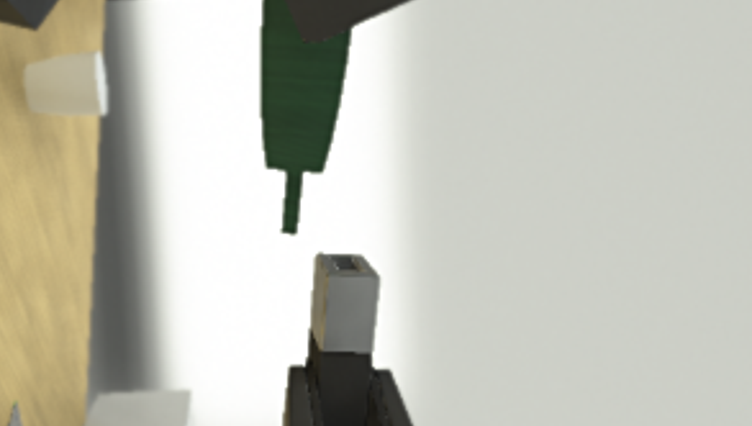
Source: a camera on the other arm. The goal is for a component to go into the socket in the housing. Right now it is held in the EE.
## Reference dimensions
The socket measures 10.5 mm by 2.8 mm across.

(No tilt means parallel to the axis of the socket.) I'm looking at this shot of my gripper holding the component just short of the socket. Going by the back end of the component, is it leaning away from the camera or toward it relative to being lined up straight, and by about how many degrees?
Toward the camera, 15°
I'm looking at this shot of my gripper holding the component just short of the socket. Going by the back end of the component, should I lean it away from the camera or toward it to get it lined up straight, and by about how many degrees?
Away from the camera, 15°
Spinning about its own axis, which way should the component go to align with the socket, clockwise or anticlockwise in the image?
It should go anticlockwise.
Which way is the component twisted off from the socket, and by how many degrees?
Clockwise, 7°
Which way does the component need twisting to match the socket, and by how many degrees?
Counterclockwise, 7°
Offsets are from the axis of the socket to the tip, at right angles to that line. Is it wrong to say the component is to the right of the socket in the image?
Yes
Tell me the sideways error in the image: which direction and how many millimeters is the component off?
Left, 8 mm
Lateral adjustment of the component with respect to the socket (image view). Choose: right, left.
Right
